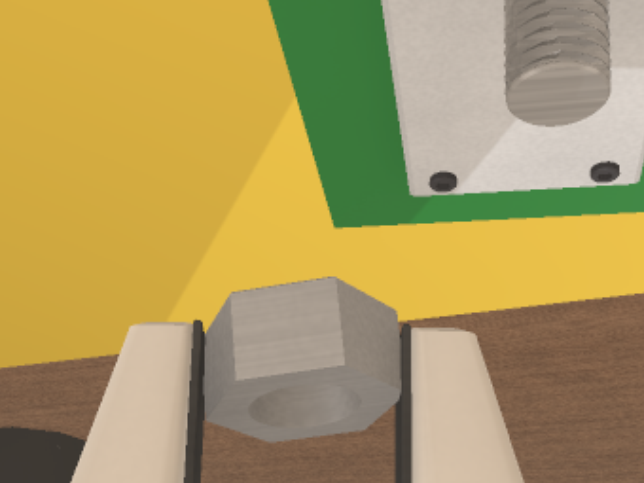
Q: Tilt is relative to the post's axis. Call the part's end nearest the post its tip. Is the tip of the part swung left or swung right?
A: It's swung left.
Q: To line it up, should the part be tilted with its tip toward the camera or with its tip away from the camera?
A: Tilt it 2° with its tip toward the camera.
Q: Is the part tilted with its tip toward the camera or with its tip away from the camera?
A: It's tilted 2° with its tip away from the camera.
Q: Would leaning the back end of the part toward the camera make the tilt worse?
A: Yes
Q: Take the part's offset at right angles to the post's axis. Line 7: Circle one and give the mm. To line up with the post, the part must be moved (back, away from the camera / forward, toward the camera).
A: Forward, toward the camera, 1 mm
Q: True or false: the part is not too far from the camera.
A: False
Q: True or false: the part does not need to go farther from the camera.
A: True
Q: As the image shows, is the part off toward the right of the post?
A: No
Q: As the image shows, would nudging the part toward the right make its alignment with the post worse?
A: No
